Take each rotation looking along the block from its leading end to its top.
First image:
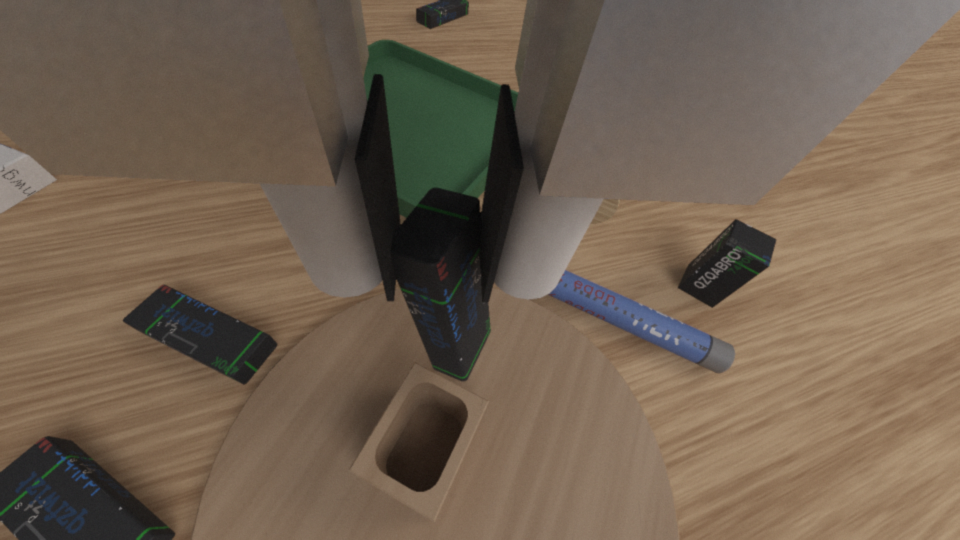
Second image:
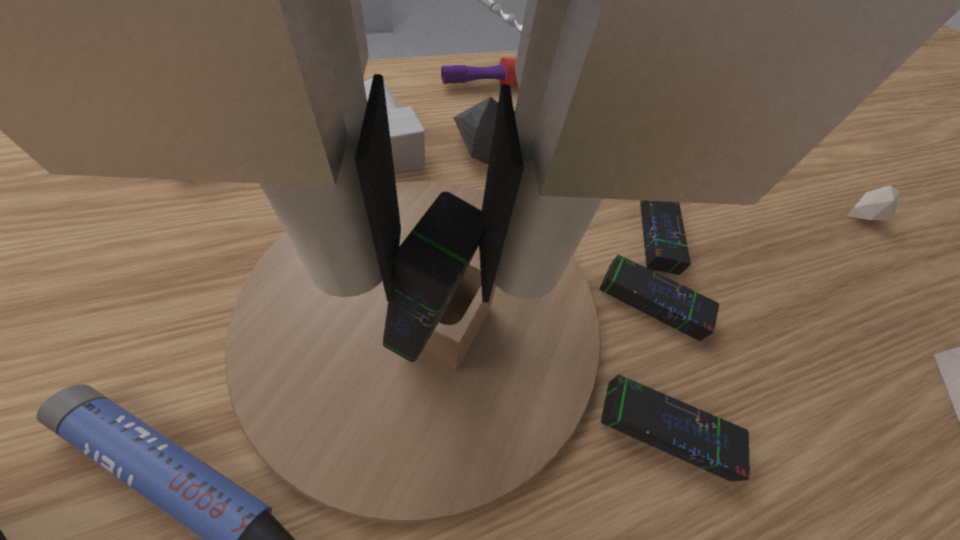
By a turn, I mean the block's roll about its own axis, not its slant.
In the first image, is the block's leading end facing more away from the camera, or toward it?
Away

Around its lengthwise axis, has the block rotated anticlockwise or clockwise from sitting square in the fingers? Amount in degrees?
Anticlockwise, 28°

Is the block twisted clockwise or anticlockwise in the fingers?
Anticlockwise
